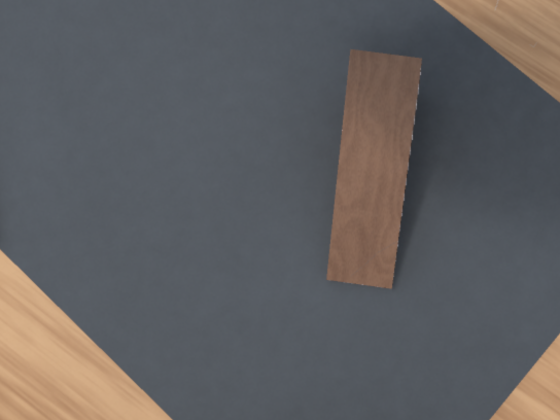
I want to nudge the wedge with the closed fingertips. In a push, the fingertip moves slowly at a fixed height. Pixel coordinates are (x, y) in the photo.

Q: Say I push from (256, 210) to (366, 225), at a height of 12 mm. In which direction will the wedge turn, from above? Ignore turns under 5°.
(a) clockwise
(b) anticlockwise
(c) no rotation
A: b
